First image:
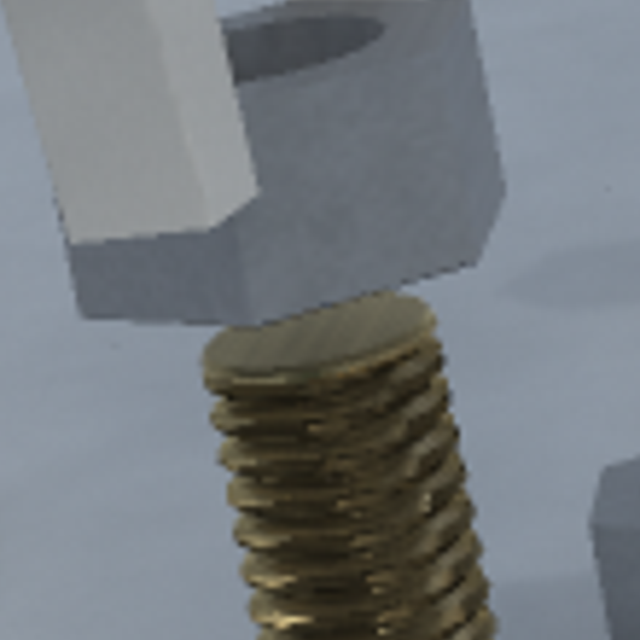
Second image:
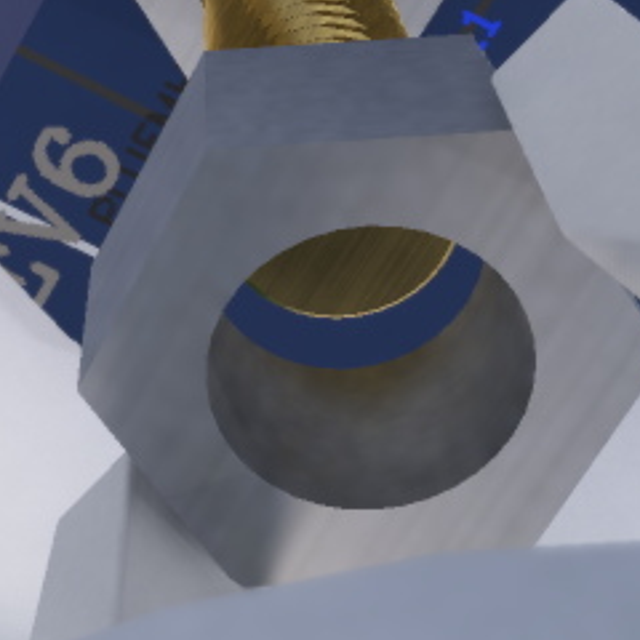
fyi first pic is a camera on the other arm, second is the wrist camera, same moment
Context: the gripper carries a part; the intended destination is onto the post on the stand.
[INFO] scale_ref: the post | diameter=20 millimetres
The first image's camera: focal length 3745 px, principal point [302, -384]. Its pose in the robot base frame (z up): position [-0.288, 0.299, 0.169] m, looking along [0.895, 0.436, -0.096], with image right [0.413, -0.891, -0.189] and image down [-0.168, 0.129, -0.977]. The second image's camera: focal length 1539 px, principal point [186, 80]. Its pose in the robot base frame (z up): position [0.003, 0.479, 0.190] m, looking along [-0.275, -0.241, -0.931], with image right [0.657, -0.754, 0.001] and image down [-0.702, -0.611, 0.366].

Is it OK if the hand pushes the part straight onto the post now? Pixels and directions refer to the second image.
Yes. It's lined up and straight, so push it straight on.
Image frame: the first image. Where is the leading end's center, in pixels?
[298, 257]
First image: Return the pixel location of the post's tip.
[316, 328]
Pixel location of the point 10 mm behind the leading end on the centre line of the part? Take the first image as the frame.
[274, 136]
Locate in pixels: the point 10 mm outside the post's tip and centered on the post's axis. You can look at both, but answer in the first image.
[292, 208]
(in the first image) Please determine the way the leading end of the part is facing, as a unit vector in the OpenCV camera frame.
[0.19, 0.98, 0.10]
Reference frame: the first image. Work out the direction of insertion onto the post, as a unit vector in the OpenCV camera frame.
[0.19, 0.98, 0.10]
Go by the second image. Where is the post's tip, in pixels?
[340, 212]
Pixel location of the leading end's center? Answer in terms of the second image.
[344, 246]
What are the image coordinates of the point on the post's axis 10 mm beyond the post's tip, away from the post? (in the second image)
[353, 275]
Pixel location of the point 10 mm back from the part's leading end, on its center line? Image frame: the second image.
[358, 316]
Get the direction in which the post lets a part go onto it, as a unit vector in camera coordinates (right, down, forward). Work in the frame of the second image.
[0.00, -0.37, 0.93]
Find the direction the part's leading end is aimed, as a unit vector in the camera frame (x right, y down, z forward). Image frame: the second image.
[0.00, -0.37, 0.93]
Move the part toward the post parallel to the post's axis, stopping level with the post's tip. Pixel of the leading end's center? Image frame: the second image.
[336, 210]
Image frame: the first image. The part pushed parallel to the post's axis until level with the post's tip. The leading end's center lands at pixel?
[312, 329]
